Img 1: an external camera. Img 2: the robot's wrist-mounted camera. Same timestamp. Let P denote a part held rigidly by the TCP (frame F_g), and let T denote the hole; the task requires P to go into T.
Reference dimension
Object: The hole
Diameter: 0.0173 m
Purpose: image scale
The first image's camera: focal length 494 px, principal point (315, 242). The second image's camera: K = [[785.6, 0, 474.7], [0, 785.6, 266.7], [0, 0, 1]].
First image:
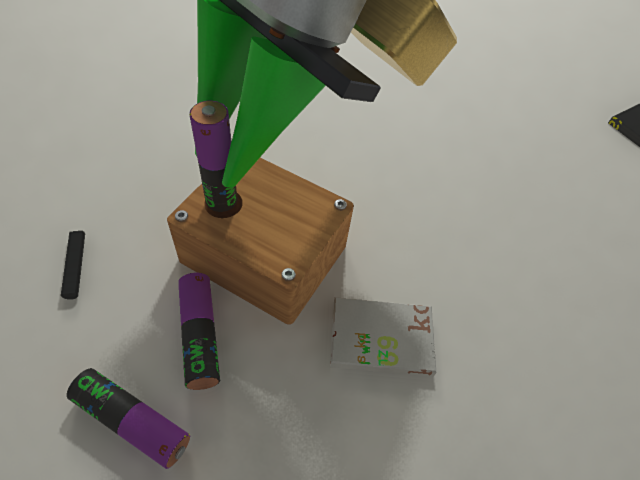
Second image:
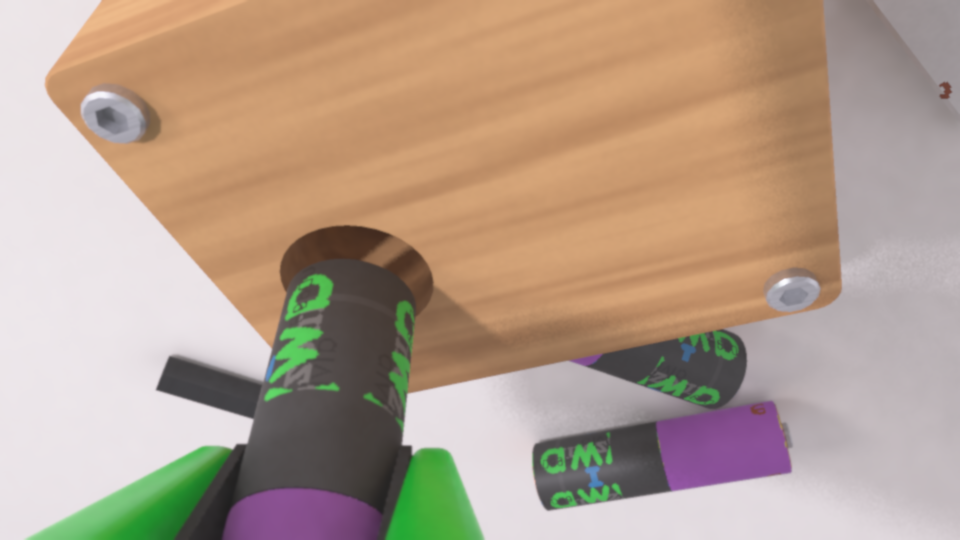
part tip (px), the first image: (221, 200)
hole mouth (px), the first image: (223, 203)
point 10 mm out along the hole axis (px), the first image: (221, 188)
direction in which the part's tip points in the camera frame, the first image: [-0.06, 0.58, 0.81]
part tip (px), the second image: (352, 301)
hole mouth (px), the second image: (357, 281)
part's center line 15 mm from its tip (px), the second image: (331, 416)
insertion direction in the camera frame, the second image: [0.02, -0.71, 0.70]
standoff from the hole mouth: 2.4 mm
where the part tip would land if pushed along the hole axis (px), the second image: (355, 285)
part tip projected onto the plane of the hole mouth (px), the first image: (222, 203)

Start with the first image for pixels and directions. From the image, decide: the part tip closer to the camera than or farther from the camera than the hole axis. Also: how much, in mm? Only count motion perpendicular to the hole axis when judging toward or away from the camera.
0.0 mm

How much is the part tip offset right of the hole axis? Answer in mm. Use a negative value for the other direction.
-0.7

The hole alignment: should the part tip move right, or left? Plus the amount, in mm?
0.7 mm right

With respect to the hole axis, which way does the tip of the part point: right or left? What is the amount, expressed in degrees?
0°
